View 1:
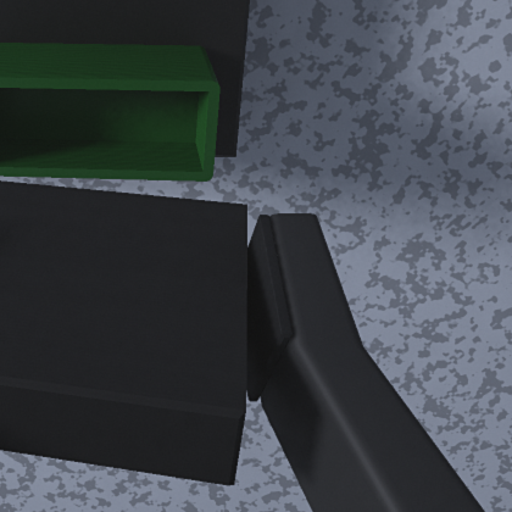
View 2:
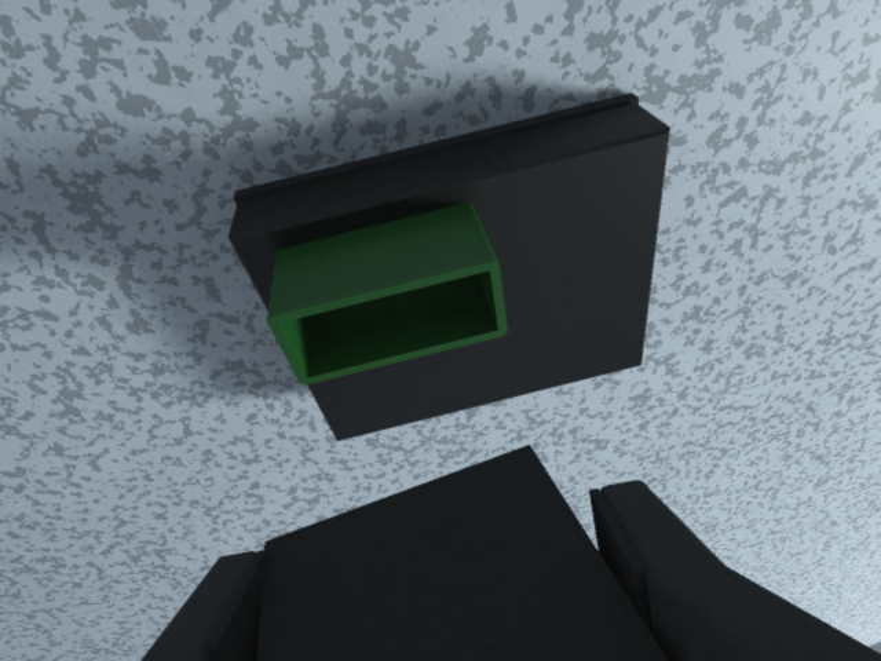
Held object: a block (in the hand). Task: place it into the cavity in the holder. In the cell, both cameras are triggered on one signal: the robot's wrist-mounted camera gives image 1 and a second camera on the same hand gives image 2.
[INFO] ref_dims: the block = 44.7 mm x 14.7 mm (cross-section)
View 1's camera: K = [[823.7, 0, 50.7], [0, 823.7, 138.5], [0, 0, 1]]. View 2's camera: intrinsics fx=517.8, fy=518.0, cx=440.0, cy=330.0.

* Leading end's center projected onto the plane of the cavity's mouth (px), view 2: (387, 336)
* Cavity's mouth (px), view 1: (91, 130)
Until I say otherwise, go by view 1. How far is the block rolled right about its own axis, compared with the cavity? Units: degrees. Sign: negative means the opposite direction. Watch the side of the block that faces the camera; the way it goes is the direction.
0
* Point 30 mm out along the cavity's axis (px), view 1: (88, 190)
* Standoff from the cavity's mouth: 47.0 mm
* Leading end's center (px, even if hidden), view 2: (411, 518)
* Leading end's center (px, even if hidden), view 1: (99, 223)
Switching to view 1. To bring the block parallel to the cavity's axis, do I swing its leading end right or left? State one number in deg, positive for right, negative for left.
-7
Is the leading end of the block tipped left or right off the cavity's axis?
Right
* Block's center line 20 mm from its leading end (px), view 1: (78, 316)
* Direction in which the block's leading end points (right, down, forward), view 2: [-0.24, -0.42, 0.87]
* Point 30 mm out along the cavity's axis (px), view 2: (409, 428)
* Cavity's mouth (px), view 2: (394, 326)
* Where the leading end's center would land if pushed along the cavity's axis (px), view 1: (102, 120)
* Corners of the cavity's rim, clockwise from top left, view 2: (278, 323), (490, 270), (498, 330), (307, 378)
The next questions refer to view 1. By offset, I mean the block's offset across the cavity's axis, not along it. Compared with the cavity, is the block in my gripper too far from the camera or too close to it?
It's too close to the camera.
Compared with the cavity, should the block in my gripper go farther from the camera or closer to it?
It should go farther from the camera.
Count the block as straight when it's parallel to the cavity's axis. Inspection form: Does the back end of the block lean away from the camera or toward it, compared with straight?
The back end leans 14° away from the camera.
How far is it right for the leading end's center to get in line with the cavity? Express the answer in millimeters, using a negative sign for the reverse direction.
-2.2
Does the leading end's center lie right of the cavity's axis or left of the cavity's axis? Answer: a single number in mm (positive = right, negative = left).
2.2
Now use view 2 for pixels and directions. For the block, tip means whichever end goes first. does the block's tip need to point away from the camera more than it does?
no
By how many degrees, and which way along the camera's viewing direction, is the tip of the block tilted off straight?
14° away from the camera
